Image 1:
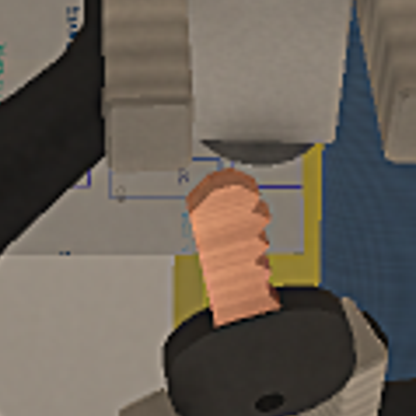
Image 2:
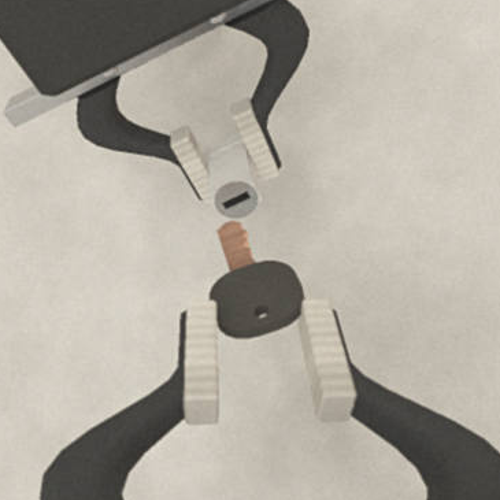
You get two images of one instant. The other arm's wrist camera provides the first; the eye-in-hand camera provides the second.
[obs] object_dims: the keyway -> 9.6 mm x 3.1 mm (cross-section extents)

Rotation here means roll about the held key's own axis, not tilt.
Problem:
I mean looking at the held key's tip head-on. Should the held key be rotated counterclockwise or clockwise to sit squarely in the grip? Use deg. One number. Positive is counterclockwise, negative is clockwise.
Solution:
16

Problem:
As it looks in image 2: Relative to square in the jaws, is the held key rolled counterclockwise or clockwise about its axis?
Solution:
Counterclockwise

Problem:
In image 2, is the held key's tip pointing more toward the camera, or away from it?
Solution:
Away

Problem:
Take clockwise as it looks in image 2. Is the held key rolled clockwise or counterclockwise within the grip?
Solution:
Counterclockwise

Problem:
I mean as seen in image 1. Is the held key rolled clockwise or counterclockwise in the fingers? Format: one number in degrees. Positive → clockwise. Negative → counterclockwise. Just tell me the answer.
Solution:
16
